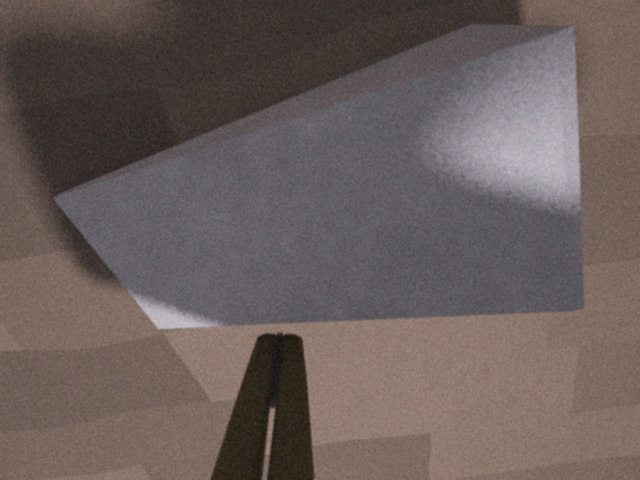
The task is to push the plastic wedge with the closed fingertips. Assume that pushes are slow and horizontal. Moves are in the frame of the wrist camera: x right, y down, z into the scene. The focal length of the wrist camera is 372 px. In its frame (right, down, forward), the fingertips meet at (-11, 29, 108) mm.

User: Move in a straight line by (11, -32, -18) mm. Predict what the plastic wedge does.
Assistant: It slides, and turns clockwise by about 20° (seen from above).

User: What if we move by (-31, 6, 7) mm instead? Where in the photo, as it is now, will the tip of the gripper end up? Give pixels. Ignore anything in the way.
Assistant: (182, 351)
